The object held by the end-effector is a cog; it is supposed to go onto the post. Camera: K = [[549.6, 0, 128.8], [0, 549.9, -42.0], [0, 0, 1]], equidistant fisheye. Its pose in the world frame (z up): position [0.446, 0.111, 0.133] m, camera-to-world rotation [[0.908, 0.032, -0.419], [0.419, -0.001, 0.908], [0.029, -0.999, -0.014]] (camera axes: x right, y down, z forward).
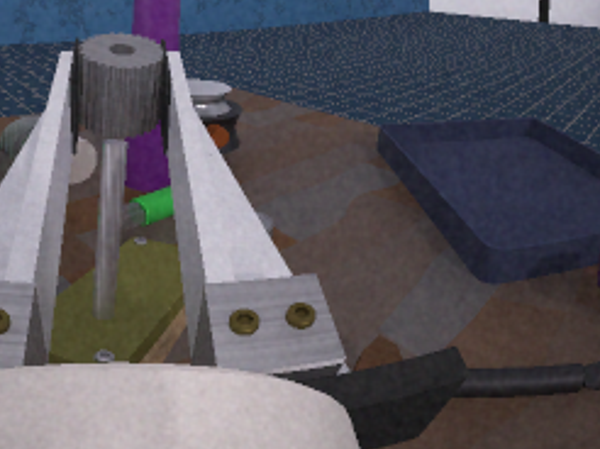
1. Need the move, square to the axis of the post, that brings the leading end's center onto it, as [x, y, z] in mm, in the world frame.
[0.0, 0.1, 0.0]
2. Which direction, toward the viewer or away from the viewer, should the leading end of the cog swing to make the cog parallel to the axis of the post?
Toward
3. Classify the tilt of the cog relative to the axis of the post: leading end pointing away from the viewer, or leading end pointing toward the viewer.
Away
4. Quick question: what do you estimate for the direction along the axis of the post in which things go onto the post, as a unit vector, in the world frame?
[0.00, -0.10, -0.99]
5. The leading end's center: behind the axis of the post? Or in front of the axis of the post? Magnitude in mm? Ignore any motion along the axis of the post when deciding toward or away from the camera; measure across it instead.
Unclear from this view: somewhere between 3.0 mm in front and 9.0 mm behind. A closer look or another angle would help.
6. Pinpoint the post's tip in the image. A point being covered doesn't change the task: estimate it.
(115, 142)
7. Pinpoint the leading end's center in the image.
(117, 116)
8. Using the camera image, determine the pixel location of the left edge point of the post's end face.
(103, 141)
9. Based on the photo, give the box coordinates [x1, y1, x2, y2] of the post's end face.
[103, 139, 127, 145]
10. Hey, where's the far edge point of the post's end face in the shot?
(115, 139)
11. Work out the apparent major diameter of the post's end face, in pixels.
25 px
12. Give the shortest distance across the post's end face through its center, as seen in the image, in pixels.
6 px
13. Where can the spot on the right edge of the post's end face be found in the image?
(127, 143)
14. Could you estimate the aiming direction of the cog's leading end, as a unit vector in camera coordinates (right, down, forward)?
[-0.07, 0.97, 0.25]
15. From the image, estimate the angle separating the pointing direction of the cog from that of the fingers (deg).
92°
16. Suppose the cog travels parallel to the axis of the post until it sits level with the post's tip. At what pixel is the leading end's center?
(115, 142)
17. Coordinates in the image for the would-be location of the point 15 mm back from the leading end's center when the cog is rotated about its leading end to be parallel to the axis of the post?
(121, 64)
